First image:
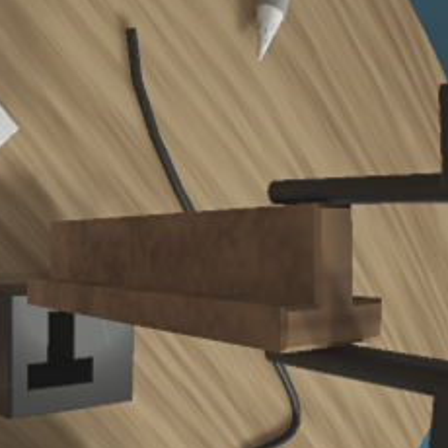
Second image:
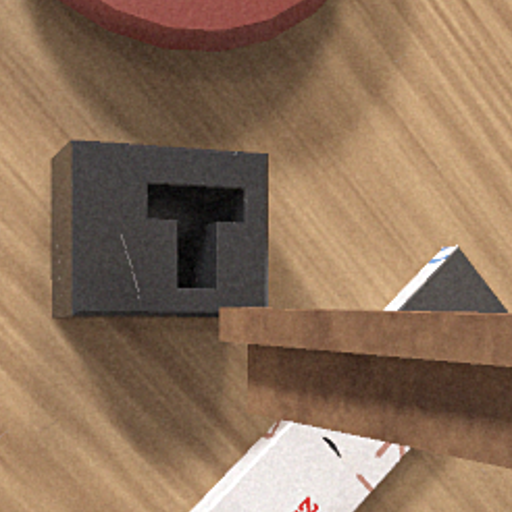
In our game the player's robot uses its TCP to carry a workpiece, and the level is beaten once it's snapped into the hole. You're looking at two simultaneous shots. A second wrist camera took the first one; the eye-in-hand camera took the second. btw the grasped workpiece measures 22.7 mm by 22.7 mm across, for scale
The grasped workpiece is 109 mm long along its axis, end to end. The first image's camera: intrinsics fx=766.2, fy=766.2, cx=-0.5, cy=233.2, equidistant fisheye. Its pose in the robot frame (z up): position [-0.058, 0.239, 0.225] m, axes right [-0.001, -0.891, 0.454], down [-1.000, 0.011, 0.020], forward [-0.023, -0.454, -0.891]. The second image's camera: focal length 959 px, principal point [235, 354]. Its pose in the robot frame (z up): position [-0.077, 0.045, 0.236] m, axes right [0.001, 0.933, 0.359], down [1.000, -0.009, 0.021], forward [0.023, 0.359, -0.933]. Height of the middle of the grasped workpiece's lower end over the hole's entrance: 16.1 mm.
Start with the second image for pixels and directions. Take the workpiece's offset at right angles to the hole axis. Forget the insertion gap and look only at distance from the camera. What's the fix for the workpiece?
Move it toward the camera.
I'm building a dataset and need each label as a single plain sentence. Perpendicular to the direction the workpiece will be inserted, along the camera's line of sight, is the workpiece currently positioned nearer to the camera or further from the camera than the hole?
It is positioned further from the camera.
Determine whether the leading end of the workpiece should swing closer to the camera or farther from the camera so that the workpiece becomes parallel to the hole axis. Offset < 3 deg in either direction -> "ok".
Farther
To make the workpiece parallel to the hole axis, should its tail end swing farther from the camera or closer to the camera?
Closer
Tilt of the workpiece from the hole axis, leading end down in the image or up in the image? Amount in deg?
Up, 2.8 deg
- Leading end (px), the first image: [63, 262]
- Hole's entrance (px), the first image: [61, 348]
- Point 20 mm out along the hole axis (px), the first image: [97, 359]
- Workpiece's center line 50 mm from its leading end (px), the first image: [153, 266]
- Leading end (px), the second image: [262, 359]
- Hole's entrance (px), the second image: [198, 237]
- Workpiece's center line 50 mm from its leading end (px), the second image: [411, 376]
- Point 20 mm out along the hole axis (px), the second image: [228, 228]
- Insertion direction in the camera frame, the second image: [-0.36, -0.02, 0.93]
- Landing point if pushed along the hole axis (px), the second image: [236, 358]
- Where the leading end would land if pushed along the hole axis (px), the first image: [35, 259]
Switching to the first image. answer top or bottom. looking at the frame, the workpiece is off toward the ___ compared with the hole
top
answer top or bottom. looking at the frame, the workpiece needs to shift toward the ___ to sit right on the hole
bottom
